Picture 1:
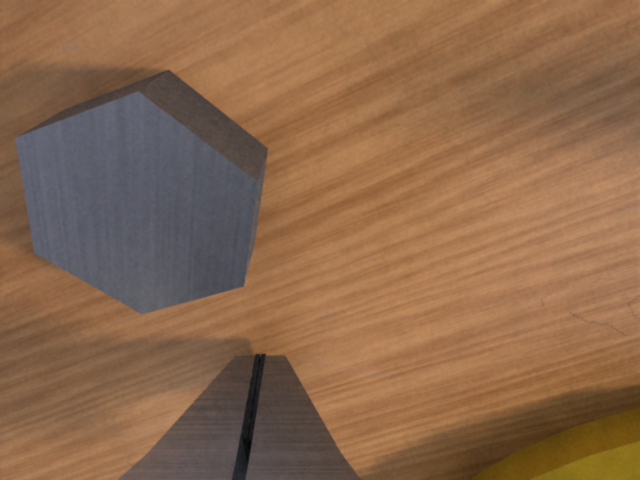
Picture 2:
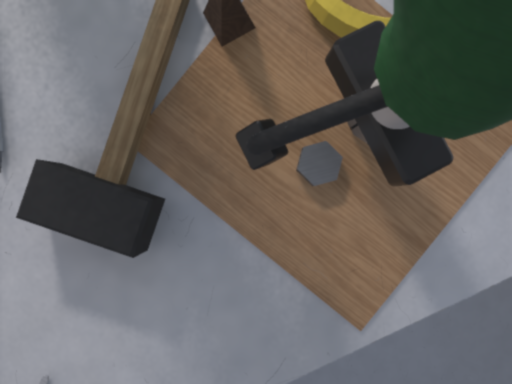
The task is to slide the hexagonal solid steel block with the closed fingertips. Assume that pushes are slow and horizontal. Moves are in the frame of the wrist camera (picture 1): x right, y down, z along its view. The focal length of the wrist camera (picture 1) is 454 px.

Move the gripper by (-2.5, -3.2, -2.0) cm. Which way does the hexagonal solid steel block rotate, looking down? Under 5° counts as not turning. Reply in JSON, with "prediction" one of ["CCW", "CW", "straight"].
{"prediction": "CW"}

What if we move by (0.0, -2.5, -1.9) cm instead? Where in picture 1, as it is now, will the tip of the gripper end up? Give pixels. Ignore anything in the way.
(252, 280)

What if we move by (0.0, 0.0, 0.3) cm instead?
(265, 372)
